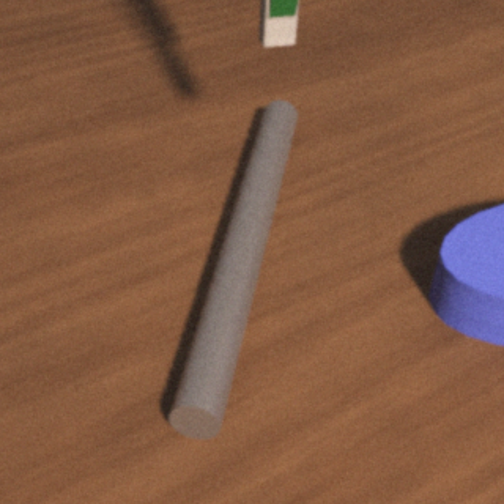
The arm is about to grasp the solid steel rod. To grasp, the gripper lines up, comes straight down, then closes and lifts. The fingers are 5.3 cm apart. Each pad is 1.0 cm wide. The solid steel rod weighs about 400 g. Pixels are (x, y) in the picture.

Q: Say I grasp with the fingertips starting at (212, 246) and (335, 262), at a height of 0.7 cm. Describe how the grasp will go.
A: It's held firmly, and lifts cleanly.
